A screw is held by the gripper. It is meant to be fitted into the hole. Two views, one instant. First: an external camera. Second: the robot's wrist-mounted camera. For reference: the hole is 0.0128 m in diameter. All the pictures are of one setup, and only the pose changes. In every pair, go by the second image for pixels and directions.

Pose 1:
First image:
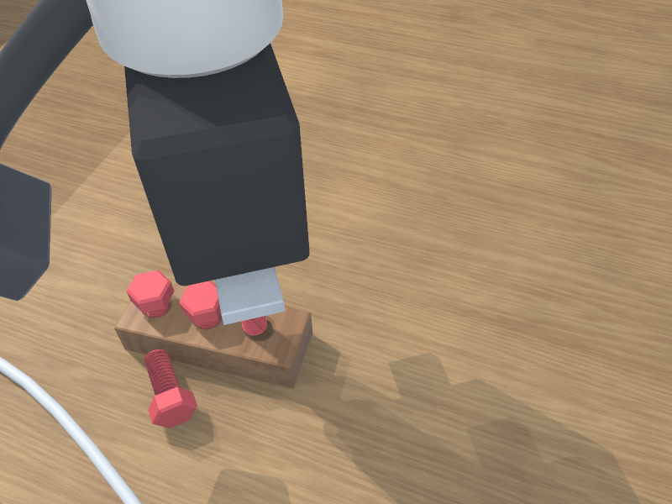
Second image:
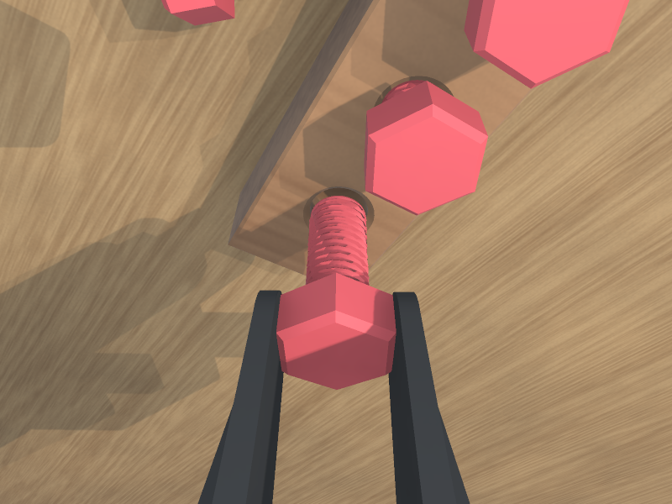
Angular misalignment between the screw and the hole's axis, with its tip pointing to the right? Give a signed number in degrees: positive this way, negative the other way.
0
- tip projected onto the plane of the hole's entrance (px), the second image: (338, 207)
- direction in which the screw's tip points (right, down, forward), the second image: [0.01, -0.69, 0.72]

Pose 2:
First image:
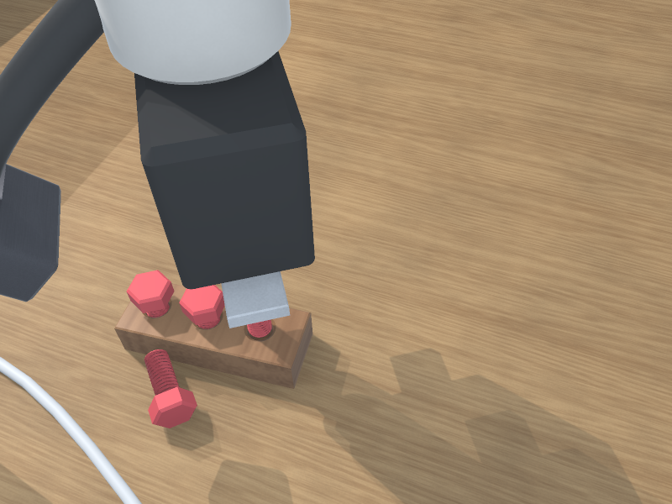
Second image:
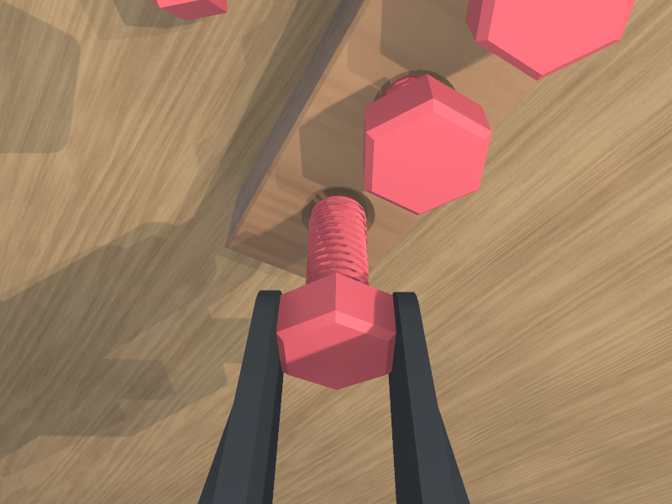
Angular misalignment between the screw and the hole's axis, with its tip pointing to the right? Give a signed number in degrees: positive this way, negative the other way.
0
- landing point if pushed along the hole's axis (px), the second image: (338, 215)
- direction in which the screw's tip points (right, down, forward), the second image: [0.01, -0.69, 0.72]

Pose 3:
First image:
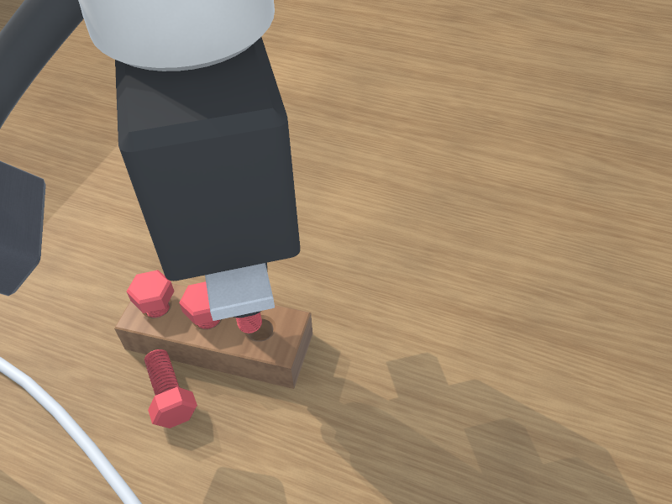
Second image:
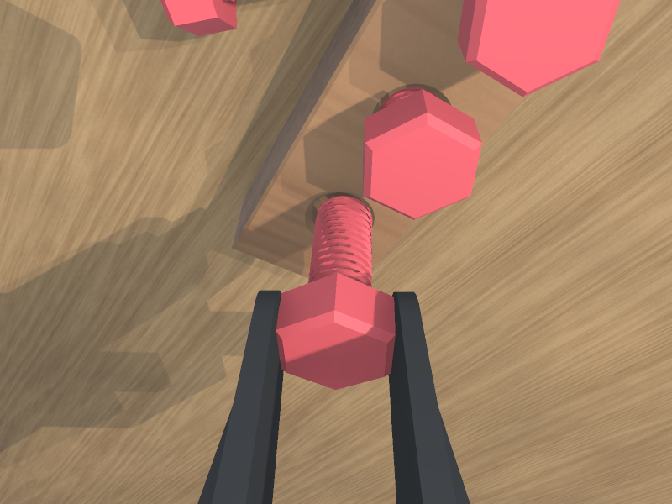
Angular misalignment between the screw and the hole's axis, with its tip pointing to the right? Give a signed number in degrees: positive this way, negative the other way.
2
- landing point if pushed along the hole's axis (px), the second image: (344, 203)
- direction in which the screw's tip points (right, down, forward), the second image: [0.05, -0.69, 0.72]

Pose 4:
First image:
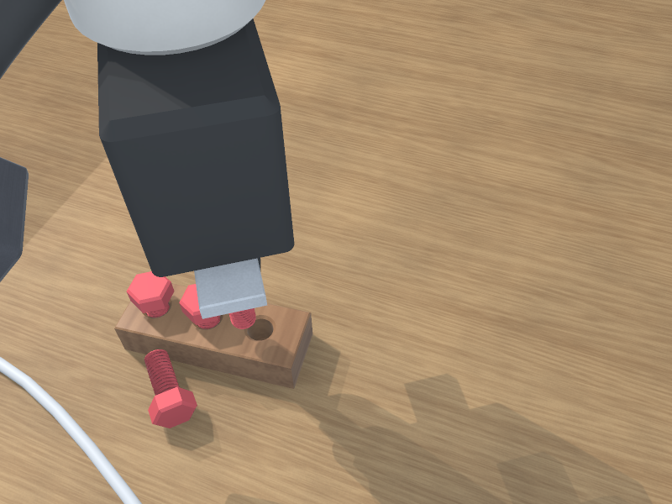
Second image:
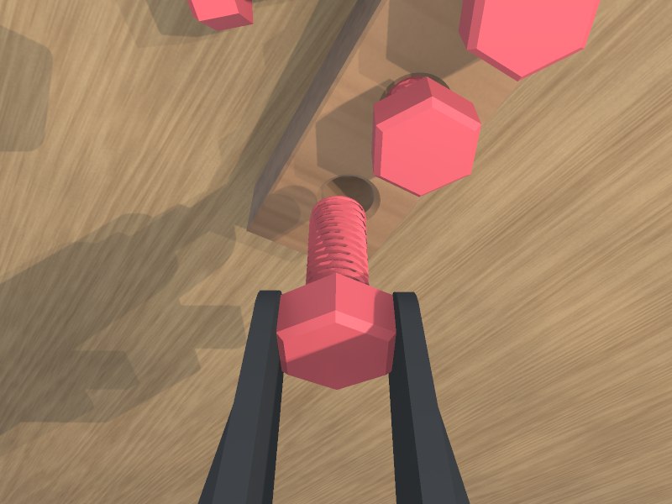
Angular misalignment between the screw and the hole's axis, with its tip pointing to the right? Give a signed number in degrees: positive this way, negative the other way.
1
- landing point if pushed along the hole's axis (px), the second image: (337, 178)
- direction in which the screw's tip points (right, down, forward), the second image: [0.01, -0.69, 0.72]

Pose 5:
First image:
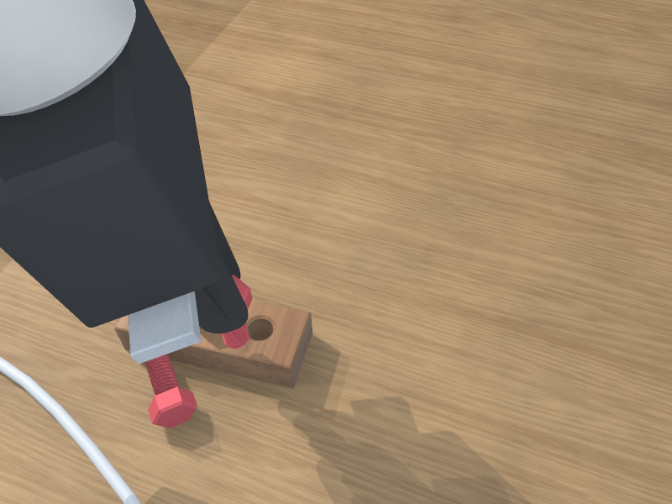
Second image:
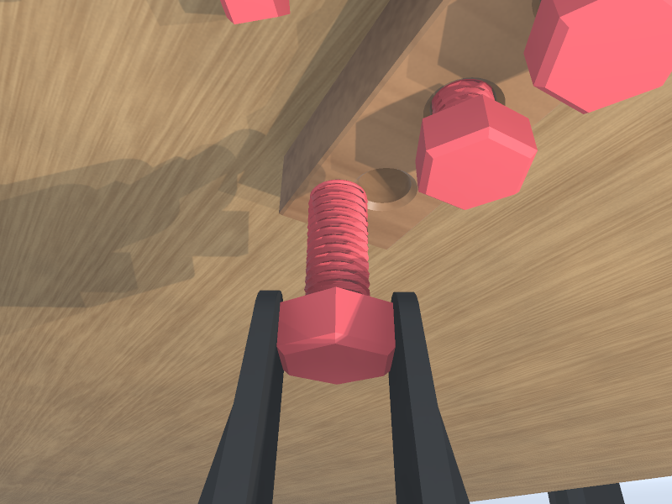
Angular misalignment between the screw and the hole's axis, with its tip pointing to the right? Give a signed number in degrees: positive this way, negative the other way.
0
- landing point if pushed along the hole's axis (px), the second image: (338, 155)
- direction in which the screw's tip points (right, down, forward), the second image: [0.01, -0.84, 0.54]

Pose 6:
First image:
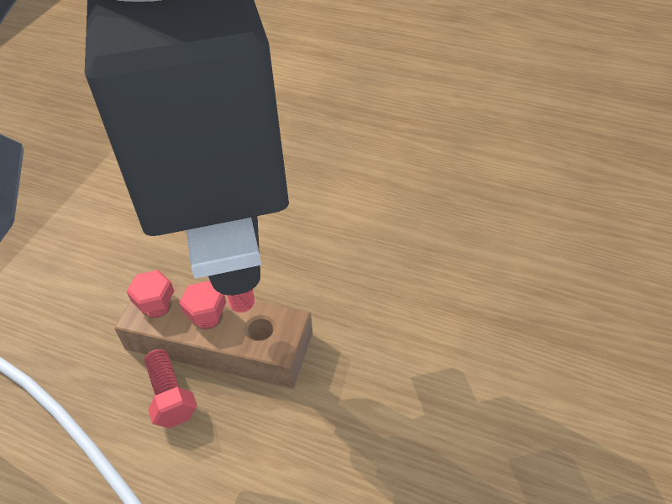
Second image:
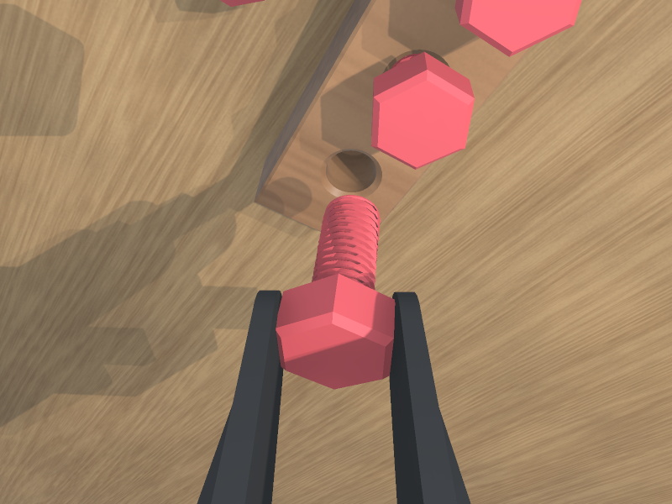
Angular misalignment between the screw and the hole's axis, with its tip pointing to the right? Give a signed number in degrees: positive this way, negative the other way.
3
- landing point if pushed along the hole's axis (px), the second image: (355, 155)
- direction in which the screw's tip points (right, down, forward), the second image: [0.11, -0.70, 0.70]
